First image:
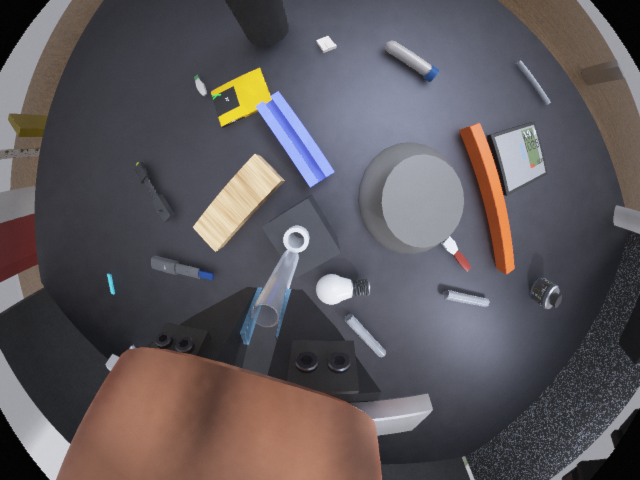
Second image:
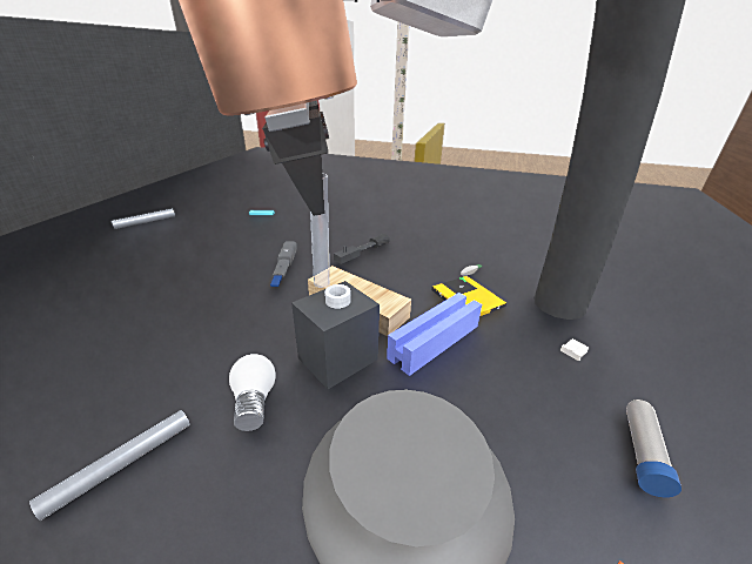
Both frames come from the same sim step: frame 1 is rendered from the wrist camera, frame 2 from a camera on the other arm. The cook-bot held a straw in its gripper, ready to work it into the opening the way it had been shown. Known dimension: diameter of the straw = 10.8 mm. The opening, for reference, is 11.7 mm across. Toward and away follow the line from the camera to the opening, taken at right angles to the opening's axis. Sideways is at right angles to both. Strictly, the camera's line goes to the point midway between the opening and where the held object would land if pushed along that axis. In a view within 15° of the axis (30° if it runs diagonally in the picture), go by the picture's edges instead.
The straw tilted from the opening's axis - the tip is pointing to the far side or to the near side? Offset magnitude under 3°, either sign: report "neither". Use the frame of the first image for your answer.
neither
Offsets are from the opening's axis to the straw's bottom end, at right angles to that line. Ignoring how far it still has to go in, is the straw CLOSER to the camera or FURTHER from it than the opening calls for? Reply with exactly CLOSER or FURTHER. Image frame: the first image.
FURTHER
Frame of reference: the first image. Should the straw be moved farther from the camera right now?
No
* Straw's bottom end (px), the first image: (290, 257)
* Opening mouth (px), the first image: (295, 240)
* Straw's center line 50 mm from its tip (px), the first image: (276, 290)
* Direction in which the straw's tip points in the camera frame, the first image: [0.01, -0.23, 0.97]
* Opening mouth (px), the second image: (337, 291)
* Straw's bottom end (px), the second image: (321, 283)
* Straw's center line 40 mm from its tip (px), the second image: (319, 228)
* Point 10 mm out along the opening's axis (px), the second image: (337, 278)
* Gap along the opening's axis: 5.2 mm
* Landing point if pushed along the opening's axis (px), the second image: (322, 289)
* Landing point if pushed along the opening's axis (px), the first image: (291, 254)
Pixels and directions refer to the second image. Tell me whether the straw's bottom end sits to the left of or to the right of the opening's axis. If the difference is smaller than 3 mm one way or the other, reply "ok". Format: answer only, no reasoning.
Left
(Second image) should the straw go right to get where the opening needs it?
yes
